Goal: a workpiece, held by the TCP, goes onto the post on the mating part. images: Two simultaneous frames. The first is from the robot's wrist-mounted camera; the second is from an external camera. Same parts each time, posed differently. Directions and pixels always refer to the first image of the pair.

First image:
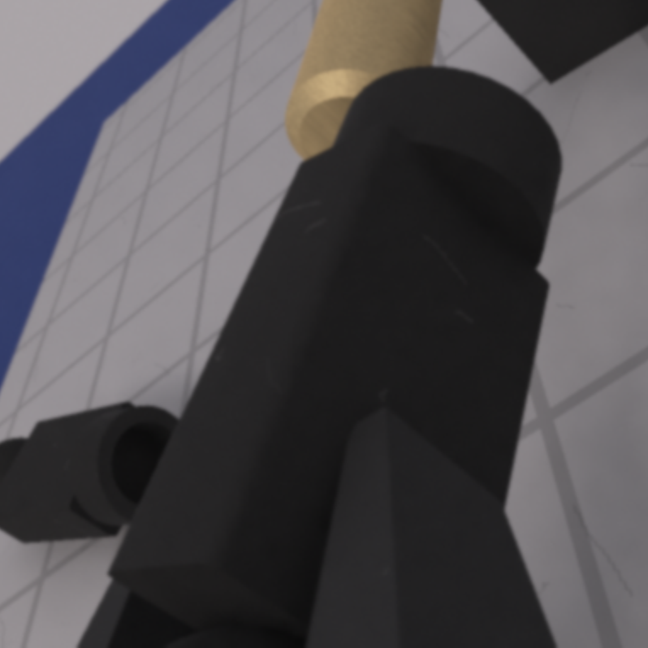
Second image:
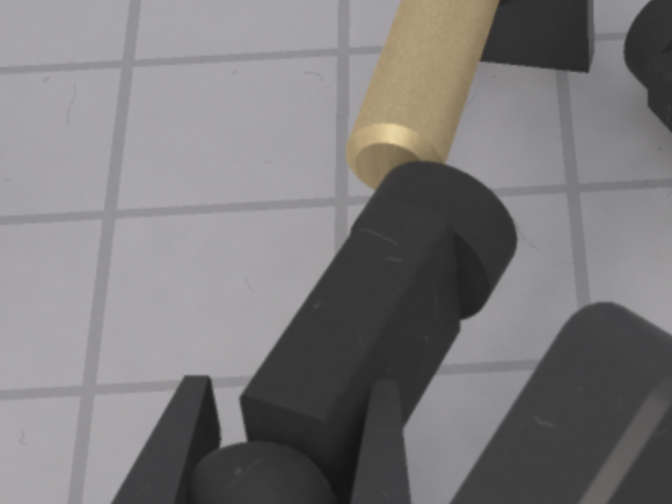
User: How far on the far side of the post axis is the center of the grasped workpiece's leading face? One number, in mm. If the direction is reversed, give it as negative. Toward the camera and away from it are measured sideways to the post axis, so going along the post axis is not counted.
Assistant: -2.8
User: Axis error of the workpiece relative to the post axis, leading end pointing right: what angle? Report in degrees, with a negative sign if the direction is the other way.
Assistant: 8

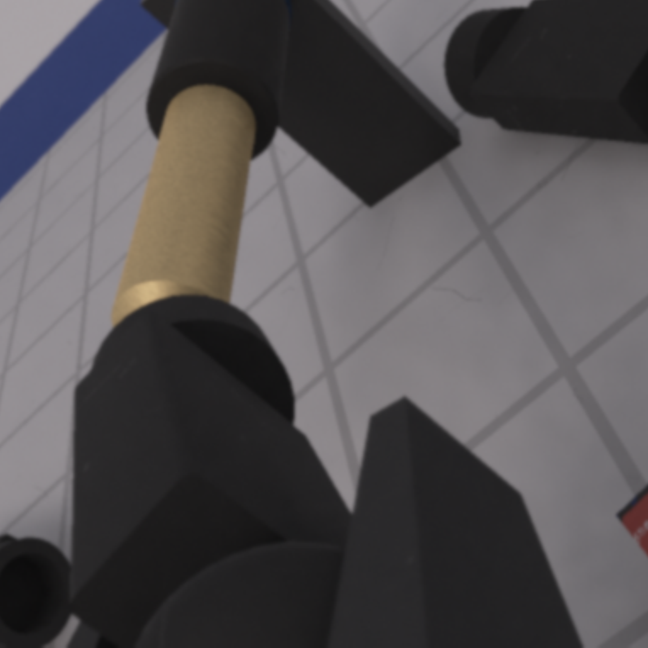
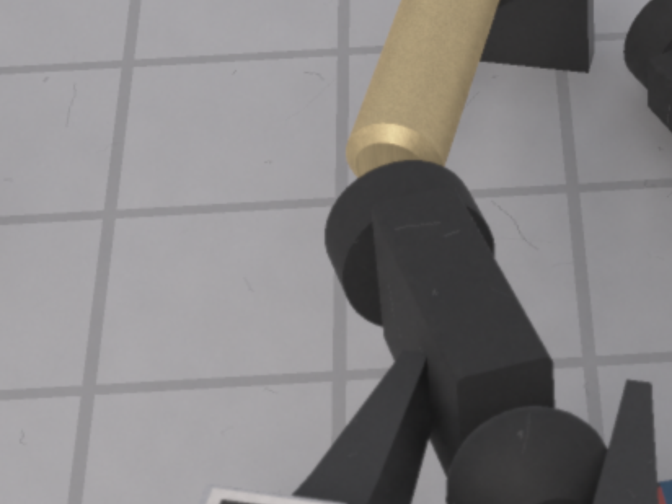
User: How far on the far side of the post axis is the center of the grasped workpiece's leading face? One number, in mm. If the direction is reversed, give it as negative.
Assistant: -1.8
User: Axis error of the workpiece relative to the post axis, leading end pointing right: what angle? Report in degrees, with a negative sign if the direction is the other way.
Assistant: -9

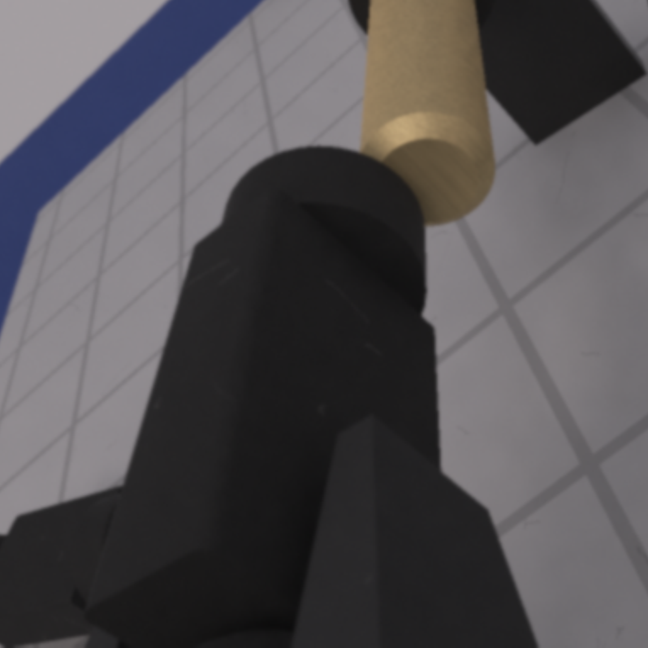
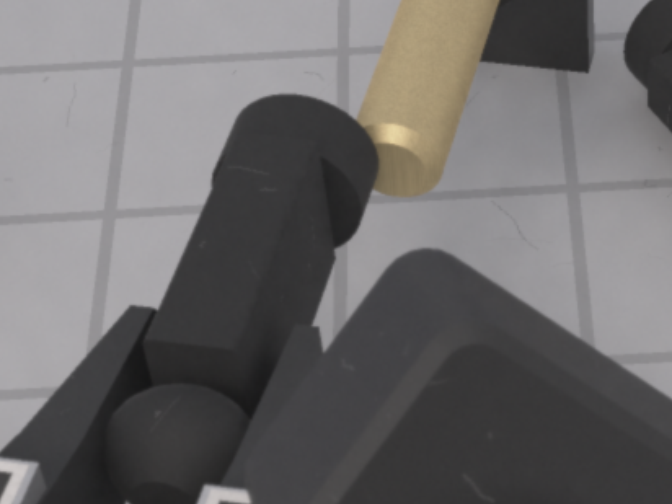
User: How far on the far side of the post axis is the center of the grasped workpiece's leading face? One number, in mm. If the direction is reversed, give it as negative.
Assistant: 7.0
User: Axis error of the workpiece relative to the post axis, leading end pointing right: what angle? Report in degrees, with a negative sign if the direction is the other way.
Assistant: 0

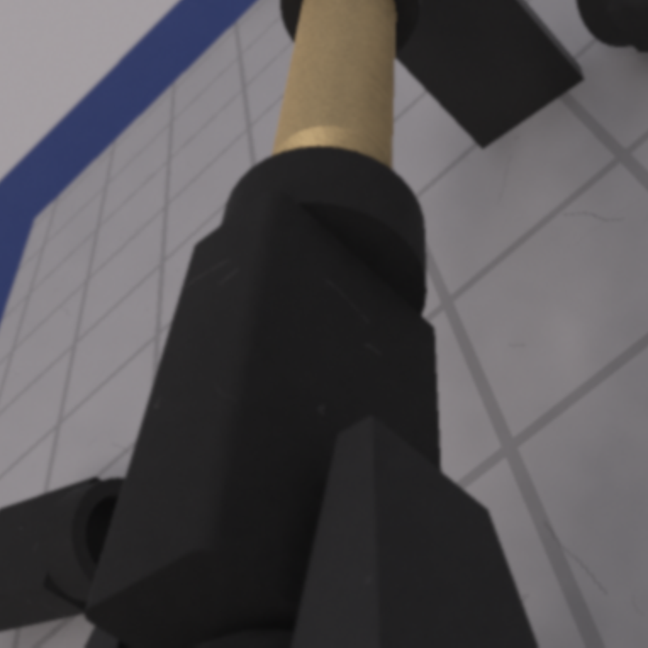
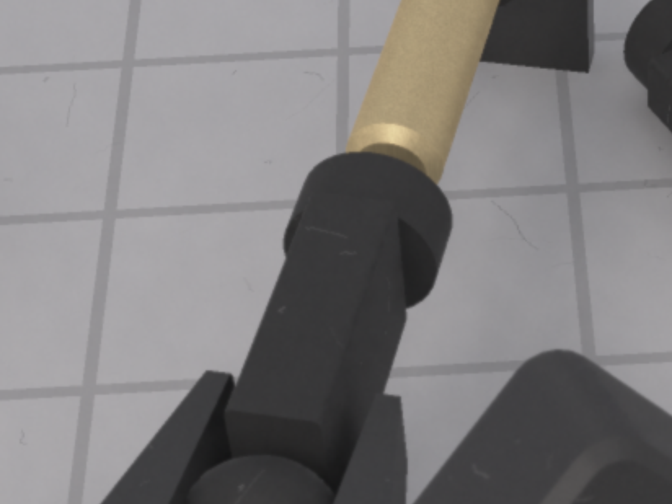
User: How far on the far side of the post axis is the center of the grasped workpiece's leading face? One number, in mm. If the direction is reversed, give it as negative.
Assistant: 0.0
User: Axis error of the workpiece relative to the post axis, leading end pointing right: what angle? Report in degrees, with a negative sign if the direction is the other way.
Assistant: 0

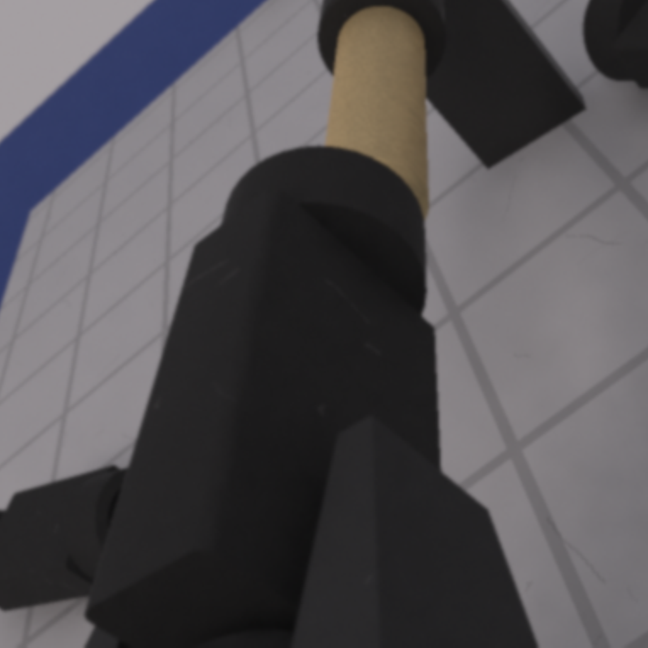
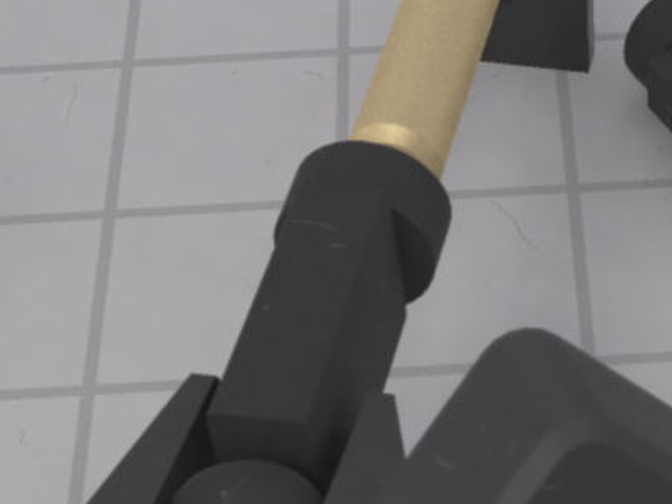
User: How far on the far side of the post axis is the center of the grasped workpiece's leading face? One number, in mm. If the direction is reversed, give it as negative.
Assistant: -10.1
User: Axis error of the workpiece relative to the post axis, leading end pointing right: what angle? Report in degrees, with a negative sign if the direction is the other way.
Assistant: 0
